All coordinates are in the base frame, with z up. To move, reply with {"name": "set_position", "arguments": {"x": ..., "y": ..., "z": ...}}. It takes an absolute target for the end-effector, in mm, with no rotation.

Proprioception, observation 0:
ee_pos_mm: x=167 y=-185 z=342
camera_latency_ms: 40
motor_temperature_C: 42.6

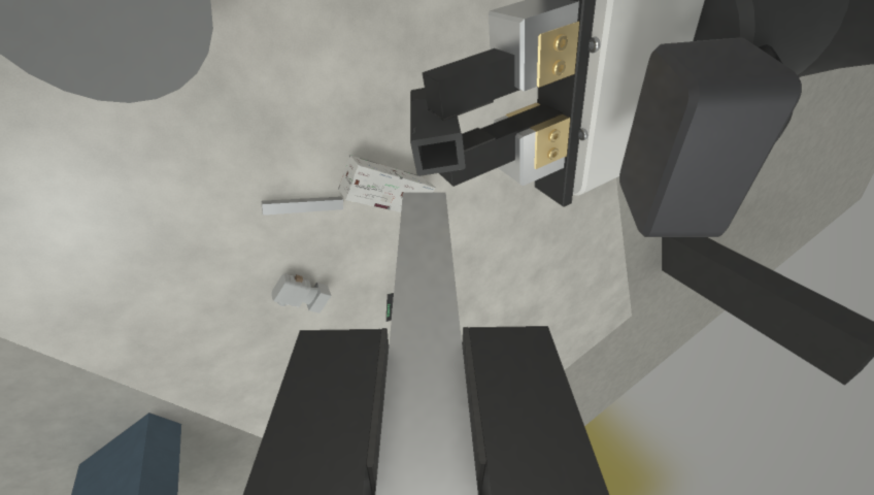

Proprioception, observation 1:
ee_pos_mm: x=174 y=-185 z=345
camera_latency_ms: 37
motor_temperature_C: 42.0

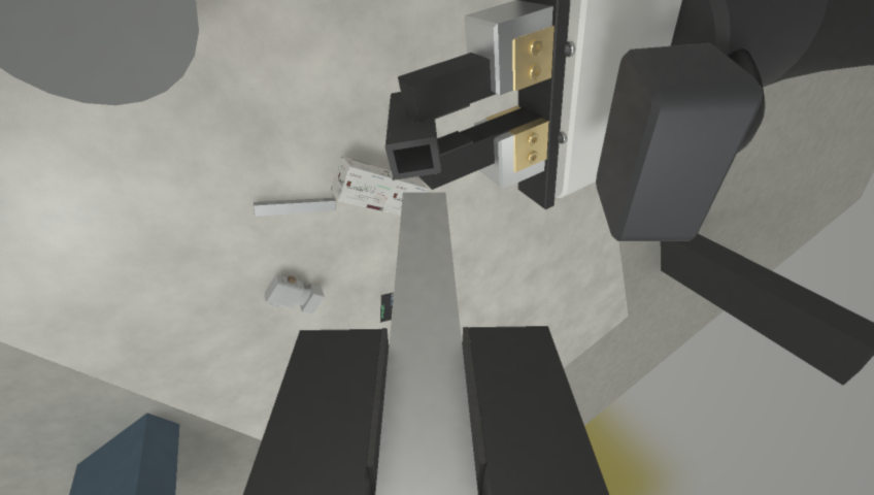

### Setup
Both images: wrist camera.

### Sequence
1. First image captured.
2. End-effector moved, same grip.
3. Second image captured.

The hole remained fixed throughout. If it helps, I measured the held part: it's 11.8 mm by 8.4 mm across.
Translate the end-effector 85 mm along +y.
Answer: {"name": "set_position", "arguments": {"x": 174, "y": -100, "z": 345}}
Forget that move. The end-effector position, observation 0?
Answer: x=167 y=-185 z=342
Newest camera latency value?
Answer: 37 ms
